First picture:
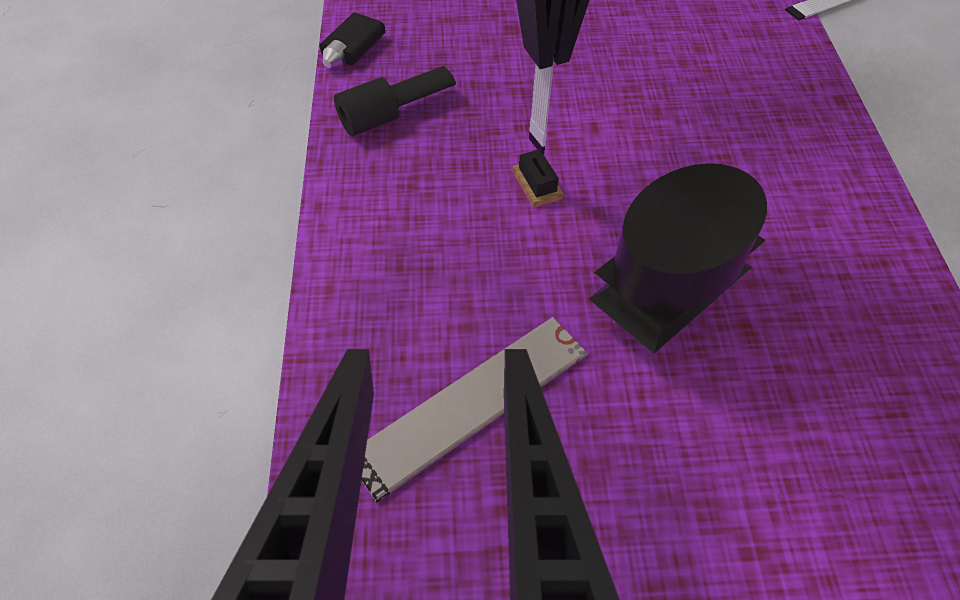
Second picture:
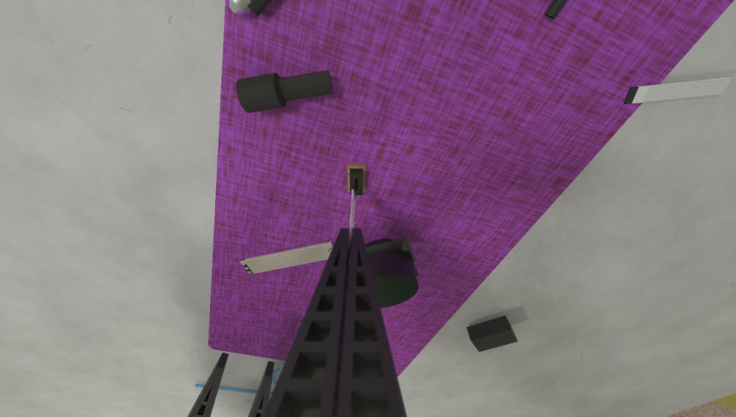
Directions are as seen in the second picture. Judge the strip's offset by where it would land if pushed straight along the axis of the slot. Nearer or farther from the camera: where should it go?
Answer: farther
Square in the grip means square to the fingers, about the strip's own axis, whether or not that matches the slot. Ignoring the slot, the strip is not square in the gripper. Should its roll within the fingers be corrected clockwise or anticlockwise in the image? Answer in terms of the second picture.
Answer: Clockwise
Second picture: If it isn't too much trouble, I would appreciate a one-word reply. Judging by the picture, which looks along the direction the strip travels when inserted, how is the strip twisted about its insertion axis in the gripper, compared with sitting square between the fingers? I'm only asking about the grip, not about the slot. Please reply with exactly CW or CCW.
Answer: CCW
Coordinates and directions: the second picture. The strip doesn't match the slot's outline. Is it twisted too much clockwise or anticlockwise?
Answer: anticlockwise
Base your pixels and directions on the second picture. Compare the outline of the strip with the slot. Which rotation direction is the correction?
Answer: Clockwise
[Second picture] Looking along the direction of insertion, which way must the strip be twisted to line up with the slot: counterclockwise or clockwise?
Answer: clockwise
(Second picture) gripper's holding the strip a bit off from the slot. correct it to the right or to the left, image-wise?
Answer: to the right
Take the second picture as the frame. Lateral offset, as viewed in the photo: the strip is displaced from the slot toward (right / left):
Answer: Left
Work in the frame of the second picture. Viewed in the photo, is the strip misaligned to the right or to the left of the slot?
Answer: Left
